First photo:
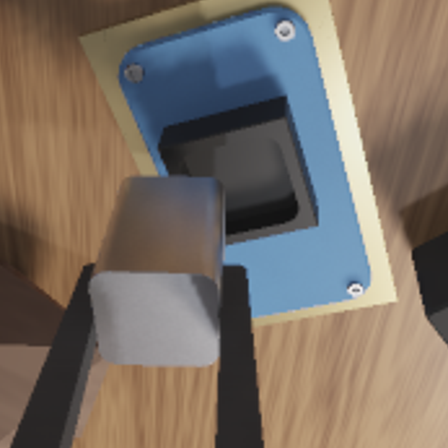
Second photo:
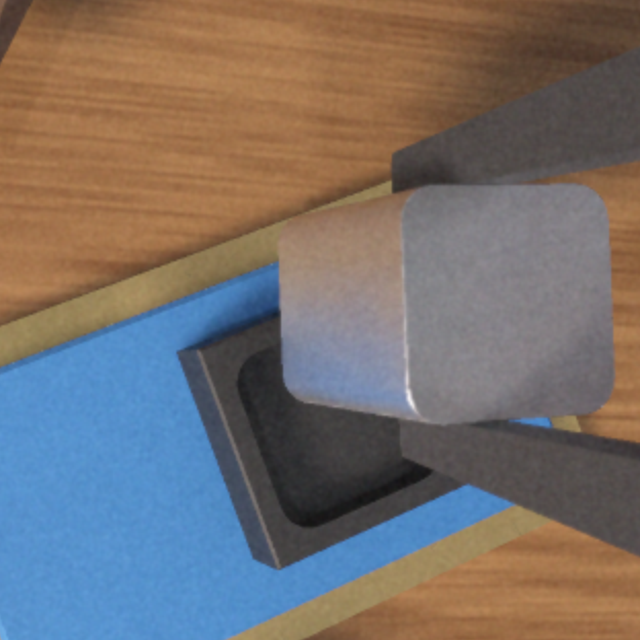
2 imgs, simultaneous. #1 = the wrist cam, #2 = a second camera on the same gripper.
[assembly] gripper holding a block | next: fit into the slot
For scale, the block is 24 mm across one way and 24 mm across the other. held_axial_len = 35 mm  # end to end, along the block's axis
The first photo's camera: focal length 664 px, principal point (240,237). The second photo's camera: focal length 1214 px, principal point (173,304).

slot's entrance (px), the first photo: (240,189)
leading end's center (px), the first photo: (174,220)
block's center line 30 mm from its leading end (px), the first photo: (159,305)
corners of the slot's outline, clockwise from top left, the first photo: (174,157), (276,132), (303,219), (208,239)
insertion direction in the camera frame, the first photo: [0.06, -0.60, 0.80]
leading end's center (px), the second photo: (367,306)
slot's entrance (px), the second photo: (341,417)
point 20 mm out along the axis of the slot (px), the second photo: (402,421)
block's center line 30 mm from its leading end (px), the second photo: (487,302)
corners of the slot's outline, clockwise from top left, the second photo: (227,363), (388,299), (449,467), (292,538)
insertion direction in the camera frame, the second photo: [-0.25, 0.06, 0.97]
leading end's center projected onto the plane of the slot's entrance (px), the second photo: (329,311)
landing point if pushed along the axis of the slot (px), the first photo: (181,189)

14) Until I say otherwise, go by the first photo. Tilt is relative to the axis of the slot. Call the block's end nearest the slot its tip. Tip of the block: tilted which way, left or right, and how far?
2° to the left

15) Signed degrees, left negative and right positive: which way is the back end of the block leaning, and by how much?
+2°

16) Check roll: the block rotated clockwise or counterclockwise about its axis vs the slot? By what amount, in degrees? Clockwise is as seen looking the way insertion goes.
clockwise, 18°

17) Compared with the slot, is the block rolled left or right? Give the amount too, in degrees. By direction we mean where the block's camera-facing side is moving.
right, 18°

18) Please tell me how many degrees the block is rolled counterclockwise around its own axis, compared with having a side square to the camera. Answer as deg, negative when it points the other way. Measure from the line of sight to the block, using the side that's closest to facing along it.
11

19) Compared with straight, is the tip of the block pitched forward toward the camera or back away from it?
The tip is pitched back away from the camera.

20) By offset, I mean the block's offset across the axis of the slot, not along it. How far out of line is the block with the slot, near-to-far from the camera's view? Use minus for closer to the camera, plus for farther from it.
+3 mm

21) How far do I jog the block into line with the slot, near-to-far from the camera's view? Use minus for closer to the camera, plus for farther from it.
-3 mm
